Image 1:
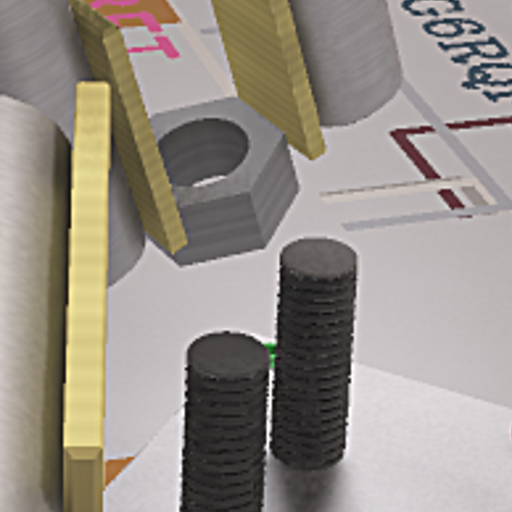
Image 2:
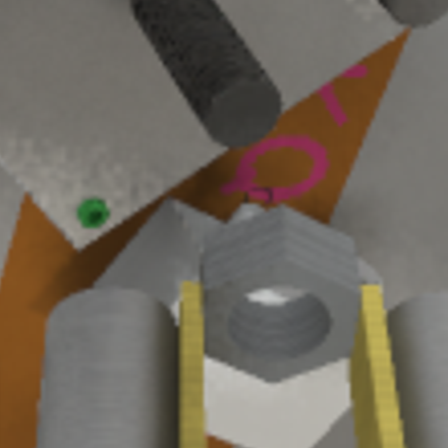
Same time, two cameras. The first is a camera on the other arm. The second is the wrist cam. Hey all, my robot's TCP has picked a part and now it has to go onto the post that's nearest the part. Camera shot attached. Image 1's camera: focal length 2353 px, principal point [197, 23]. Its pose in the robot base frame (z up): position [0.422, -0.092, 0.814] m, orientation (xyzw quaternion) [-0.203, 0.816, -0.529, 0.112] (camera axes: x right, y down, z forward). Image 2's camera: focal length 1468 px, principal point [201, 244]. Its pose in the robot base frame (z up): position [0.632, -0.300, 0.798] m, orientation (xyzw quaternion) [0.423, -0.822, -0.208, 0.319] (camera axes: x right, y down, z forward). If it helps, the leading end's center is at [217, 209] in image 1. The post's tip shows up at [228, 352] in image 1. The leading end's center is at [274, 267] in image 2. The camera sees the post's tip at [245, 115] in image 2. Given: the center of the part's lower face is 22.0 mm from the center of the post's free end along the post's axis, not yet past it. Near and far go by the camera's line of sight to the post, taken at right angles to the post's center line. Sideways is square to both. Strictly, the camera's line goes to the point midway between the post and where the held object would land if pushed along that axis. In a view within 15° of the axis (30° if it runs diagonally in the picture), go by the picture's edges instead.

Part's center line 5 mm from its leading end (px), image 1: [206, 176]
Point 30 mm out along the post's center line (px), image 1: [238, 119]
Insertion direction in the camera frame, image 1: [-0.03, 0.91, 0.41]
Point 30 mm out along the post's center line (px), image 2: [353, 276]
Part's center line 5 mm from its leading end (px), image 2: [277, 300]
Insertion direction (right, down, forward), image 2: [-0.35, -0.61, 0.71]
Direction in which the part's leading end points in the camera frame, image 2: [-0.01, -0.68, 0.73]
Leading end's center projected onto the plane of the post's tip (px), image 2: [202, 151]
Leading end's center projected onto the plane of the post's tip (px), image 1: [210, 381]
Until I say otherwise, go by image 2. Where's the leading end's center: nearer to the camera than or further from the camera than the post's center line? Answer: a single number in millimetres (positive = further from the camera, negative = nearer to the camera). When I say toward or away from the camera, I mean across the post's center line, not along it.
1.0
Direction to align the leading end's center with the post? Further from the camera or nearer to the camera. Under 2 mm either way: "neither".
neither
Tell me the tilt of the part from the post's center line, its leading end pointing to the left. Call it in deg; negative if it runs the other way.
-18
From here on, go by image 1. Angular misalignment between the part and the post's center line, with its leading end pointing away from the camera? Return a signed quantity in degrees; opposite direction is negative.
14
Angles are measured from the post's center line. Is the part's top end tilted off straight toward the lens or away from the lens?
Toward the lens, 14 degrees.
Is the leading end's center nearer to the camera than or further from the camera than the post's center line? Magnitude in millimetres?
6.2 mm nearer
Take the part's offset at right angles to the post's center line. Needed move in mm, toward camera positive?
-6.2 mm
